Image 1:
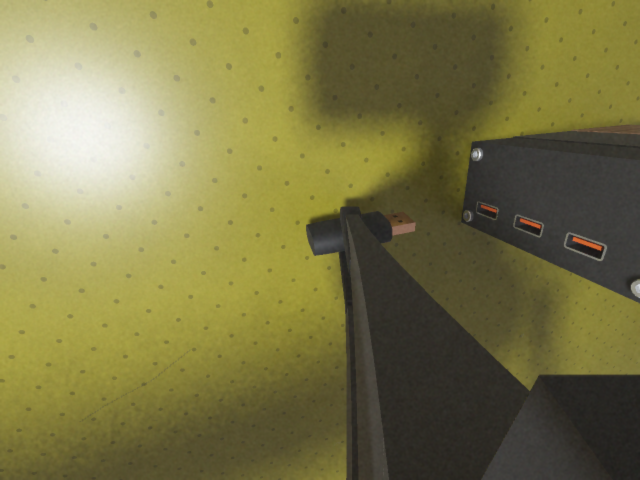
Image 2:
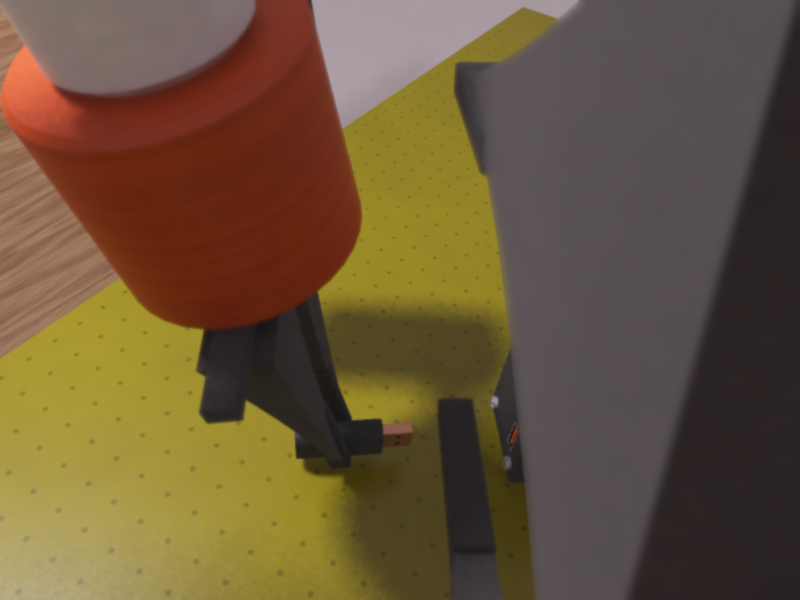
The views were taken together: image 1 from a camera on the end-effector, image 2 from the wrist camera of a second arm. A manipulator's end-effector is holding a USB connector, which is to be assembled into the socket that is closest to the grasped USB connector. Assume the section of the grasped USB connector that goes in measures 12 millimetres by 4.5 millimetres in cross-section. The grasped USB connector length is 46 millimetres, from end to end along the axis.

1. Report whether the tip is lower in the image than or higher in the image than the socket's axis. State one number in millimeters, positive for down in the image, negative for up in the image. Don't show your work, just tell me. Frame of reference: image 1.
-1

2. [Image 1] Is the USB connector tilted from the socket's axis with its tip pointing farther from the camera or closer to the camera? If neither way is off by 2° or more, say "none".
closer

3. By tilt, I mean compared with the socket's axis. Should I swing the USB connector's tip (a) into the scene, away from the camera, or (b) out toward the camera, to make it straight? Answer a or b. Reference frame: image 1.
a

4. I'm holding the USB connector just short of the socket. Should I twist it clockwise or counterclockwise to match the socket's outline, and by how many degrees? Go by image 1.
Counterclockwise, 7 degrees.

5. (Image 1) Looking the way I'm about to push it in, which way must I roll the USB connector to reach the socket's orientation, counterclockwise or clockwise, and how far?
Counterclockwise, 7°.
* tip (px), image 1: (409, 221)
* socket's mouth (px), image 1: (486, 210)
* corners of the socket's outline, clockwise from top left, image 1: (478, 202), (497, 209), (495, 219), (476, 211)
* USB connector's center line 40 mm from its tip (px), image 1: (324, 237)
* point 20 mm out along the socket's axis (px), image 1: (450, 216)
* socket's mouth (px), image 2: (512, 436)
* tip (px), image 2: (411, 434)
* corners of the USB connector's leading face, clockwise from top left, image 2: (411, 422), (413, 432), (410, 445), (409, 435)
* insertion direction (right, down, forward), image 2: [0.99, 0.04, 0.13]
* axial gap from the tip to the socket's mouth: 42 mm
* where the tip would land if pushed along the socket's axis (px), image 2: (512, 435)
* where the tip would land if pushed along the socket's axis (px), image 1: (486, 208)

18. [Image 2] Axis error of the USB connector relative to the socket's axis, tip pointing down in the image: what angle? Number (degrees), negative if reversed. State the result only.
-4

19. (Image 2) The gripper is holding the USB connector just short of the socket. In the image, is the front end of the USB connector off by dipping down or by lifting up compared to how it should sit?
up
